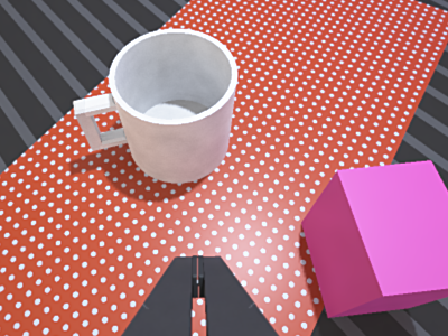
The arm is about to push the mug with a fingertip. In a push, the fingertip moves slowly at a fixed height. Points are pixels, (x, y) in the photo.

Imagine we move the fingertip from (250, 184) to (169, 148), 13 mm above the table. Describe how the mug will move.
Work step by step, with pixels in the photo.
In the photo, it goes mostly left.
The center of mass is at (169, 116). Projected to the push's height, it's at (171, 131).
The push's line passes below the center of mass.
Pushing left, below the center of mass, turns it clockwise.
Answer: It slides, and turns clockwise by about 25° (seen from above).
